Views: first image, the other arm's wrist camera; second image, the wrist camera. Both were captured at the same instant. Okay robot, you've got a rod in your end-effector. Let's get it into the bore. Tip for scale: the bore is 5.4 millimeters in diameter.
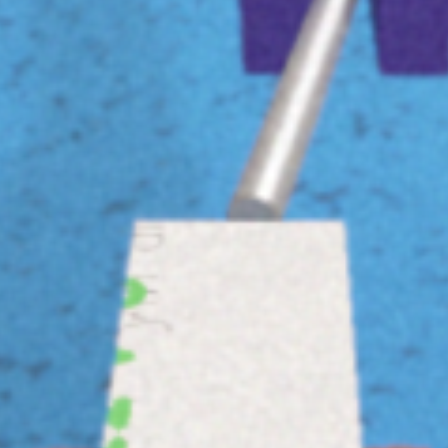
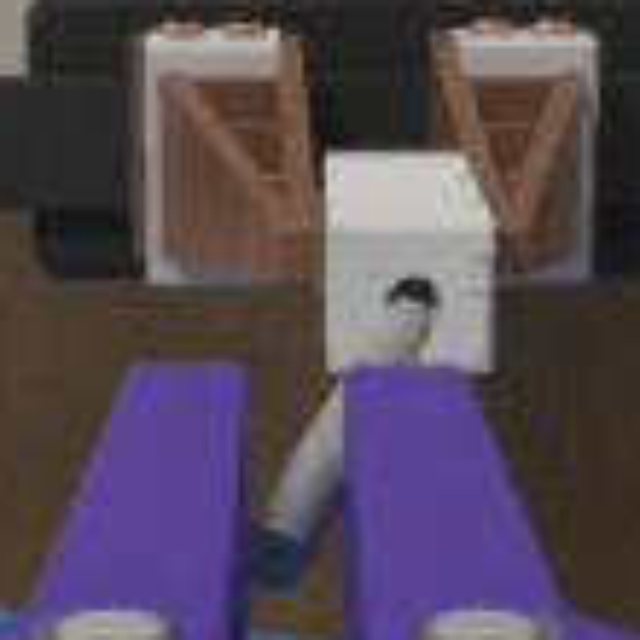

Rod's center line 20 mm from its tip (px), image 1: [294, 111]
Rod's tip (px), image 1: [253, 220]
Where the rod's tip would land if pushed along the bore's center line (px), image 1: [251, 297]
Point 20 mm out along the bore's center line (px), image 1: [241, 176]
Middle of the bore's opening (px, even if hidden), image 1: [236, 306]

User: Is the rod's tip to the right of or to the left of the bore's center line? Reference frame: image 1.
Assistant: Right

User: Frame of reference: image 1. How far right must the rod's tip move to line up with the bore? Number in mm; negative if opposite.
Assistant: -1.1
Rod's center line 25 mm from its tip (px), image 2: [364, 398]

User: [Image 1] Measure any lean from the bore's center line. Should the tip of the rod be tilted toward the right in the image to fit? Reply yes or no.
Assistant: yes

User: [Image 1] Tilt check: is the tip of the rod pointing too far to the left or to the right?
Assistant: left
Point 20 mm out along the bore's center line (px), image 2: [425, 356]
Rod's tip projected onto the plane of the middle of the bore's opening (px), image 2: [401, 295]
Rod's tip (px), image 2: [407, 323]
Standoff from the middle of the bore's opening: 11.3 mm
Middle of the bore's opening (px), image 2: [413, 303]

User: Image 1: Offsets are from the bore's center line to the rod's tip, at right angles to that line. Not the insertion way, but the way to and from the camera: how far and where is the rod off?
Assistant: 0.8 mm too close to the camera

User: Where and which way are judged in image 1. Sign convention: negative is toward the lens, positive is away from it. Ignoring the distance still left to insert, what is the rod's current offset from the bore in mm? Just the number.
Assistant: -0.8
